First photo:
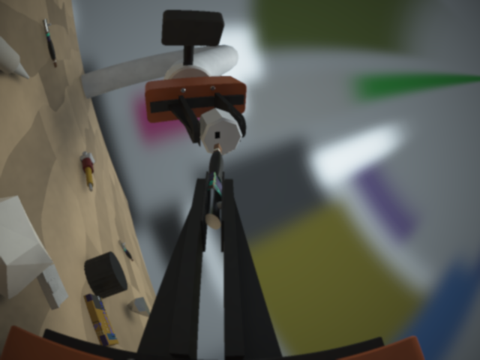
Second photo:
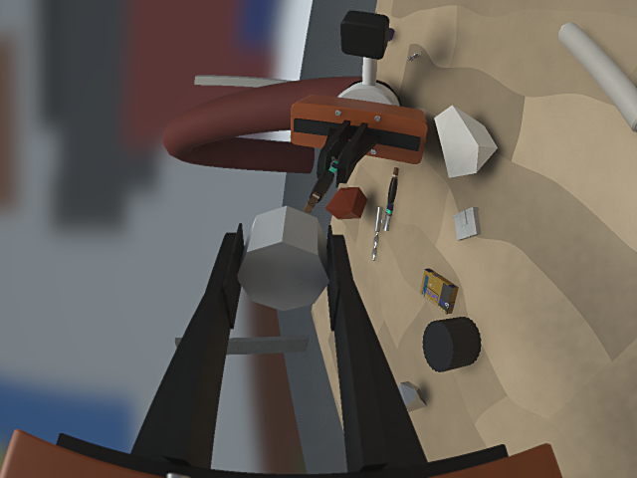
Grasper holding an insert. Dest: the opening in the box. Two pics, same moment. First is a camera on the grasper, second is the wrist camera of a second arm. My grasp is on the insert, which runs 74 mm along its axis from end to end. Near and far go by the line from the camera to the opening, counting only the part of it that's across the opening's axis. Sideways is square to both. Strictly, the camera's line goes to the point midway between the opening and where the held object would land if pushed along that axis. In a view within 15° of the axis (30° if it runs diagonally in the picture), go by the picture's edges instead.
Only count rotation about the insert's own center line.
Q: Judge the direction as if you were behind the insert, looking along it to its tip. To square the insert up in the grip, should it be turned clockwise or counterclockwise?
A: clockwise

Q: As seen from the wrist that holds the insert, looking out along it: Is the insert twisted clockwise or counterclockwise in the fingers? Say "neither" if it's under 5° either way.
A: counterclockwise

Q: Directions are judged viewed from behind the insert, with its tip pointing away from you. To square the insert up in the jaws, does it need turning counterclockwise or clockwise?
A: clockwise

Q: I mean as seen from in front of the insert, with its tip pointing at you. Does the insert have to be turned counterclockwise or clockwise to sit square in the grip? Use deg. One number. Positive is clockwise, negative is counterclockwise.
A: -23
